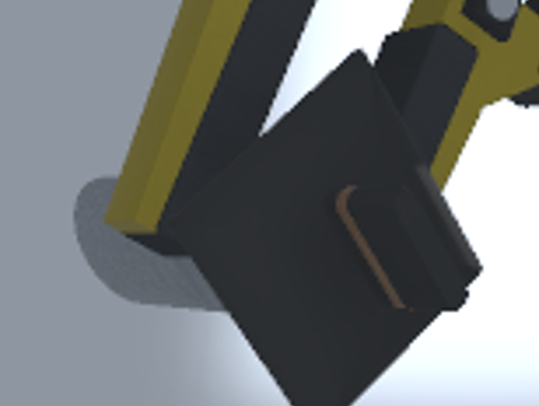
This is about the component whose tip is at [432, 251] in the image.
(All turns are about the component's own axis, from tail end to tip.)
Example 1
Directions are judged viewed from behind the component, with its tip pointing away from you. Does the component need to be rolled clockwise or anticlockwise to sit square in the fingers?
clockwise
